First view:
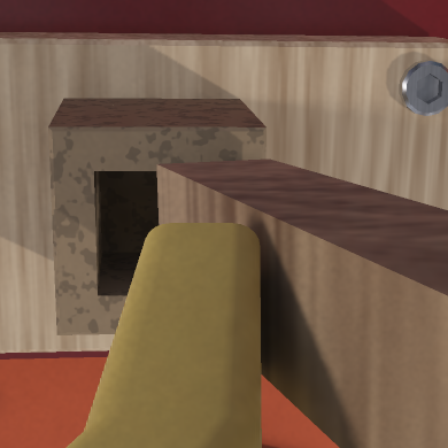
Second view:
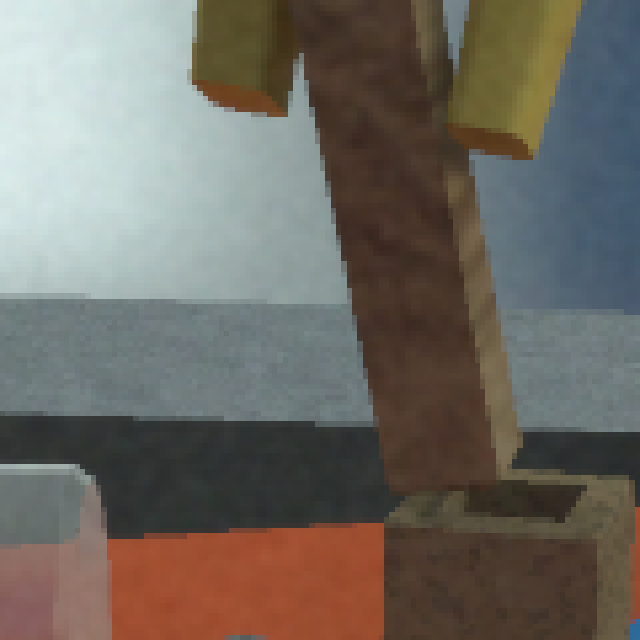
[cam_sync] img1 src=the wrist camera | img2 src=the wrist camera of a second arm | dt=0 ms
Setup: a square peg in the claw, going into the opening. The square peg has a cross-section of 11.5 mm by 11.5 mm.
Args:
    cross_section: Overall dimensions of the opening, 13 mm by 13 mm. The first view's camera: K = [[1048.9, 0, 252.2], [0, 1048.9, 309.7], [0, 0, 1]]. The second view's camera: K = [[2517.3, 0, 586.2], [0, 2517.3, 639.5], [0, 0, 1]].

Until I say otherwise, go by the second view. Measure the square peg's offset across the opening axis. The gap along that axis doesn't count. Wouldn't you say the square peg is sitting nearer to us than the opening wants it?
Yes

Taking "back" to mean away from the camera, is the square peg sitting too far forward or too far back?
too far forward

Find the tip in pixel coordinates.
[458, 474]

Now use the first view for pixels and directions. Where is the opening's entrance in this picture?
[159, 234]

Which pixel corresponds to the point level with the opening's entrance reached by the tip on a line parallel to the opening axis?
[211, 212]

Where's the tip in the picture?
[213, 218]

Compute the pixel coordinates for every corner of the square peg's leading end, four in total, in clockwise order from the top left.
[162, 170], [260, 166], [261, 263], [166, 270]

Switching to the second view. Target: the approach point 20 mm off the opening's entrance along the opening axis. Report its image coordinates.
[516, 306]

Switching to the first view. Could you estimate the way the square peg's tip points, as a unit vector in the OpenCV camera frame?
[-0.29, -0.22, 0.93]

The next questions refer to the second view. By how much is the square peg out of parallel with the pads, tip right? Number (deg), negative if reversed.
+16.9

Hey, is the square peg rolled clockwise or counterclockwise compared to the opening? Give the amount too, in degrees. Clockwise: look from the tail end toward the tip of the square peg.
Counterclockwise, 1.1°

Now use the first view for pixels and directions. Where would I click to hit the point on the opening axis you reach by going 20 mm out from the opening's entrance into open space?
[166, 288]

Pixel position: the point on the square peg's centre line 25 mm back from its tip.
[295, 263]

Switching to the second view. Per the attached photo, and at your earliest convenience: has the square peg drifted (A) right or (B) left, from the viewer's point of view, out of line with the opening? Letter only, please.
B

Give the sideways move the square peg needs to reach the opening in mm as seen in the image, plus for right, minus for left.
+5.6 mm

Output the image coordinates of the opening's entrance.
[513, 498]

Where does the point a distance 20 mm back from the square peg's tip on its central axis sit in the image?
[421, 283]

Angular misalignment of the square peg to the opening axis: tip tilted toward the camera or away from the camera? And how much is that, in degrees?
Away, 1.8°

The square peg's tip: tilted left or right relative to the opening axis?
Right

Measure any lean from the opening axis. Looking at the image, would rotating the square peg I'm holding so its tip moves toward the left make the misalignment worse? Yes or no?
No

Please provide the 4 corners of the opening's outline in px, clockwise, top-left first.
[465, 476], [587, 486], [563, 522], [436, 511]

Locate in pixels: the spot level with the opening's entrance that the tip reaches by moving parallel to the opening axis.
[457, 500]

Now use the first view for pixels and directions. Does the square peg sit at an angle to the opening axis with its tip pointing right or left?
Left

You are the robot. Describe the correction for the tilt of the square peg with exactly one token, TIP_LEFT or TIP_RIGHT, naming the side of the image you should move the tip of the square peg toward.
TIP_RIGHT
